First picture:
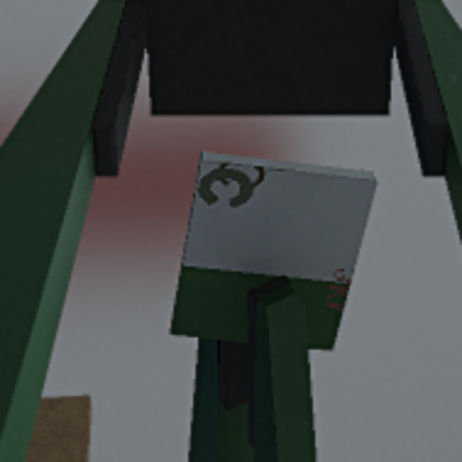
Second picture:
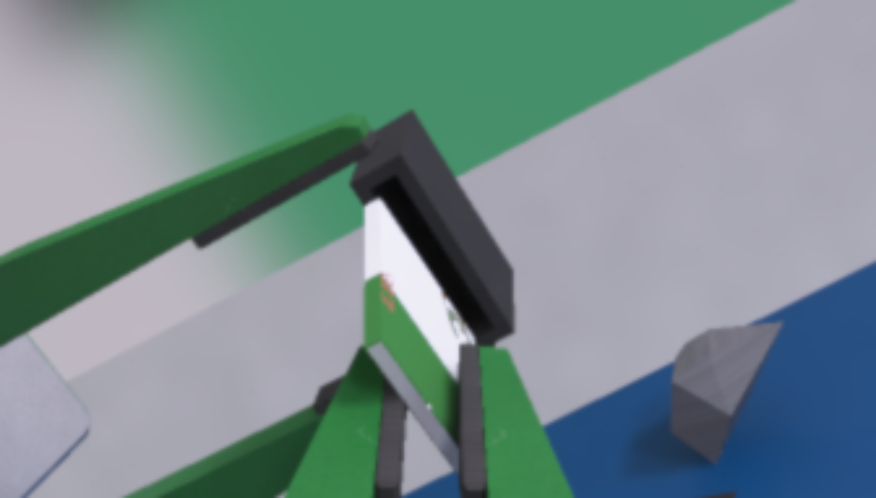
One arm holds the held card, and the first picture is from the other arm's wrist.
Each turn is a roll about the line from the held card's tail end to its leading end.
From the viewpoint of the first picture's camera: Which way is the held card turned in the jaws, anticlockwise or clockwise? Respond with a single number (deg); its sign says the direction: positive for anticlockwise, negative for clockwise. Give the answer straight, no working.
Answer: -31
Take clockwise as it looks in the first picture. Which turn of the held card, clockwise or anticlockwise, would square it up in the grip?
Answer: anticlockwise
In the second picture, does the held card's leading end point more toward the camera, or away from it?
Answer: away
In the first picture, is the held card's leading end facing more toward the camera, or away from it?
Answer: toward
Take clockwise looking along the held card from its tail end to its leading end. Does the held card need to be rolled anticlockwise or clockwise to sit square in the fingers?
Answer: clockwise
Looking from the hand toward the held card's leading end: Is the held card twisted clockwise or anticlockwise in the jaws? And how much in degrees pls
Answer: 31 deg anticlockwise
